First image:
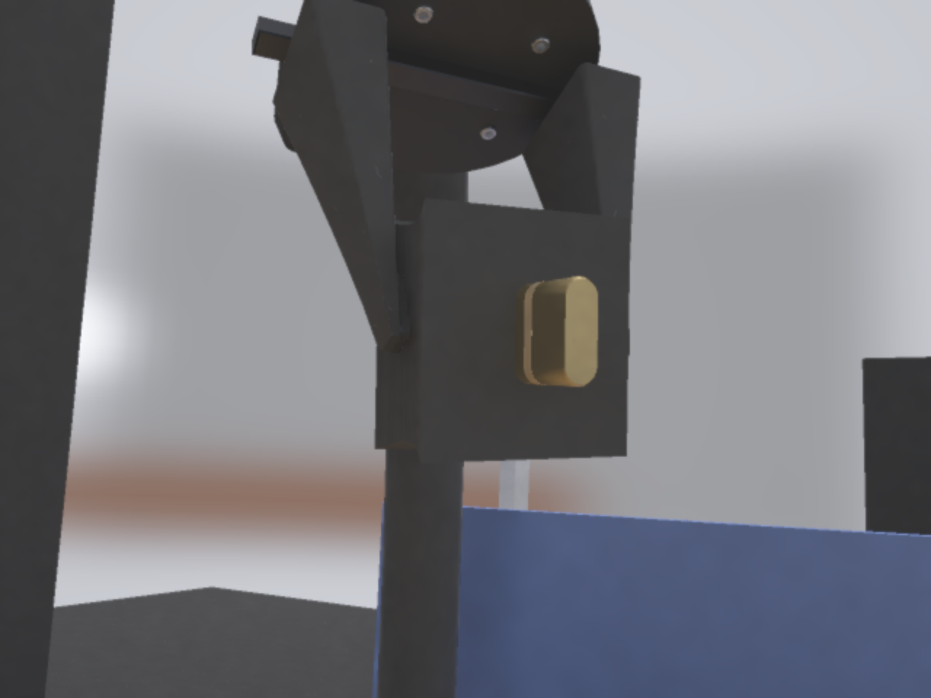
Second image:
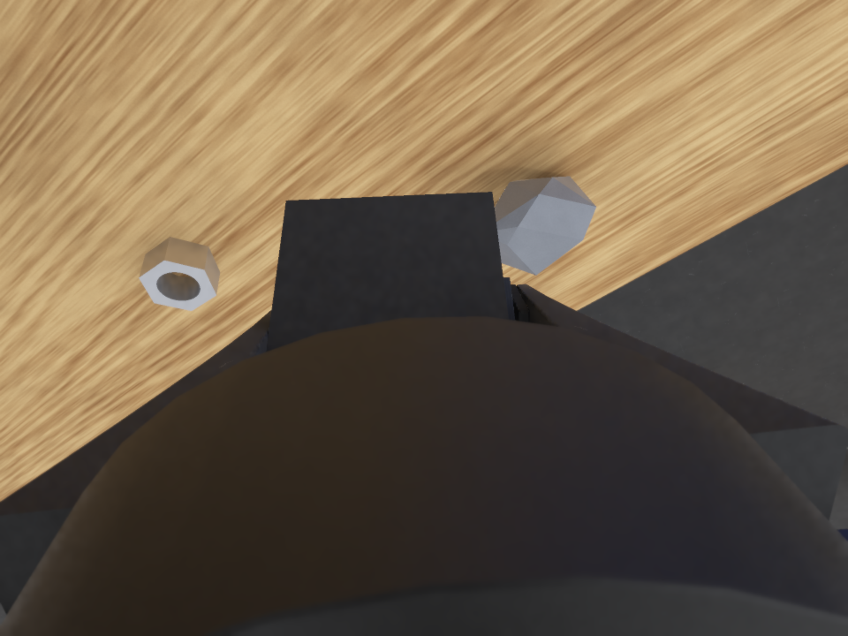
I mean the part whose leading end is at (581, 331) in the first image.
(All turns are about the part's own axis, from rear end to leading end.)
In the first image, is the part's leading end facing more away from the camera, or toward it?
toward
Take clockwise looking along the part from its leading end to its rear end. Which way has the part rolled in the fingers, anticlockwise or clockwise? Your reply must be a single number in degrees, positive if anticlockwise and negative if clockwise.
4
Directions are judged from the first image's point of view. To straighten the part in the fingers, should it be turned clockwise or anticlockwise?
clockwise
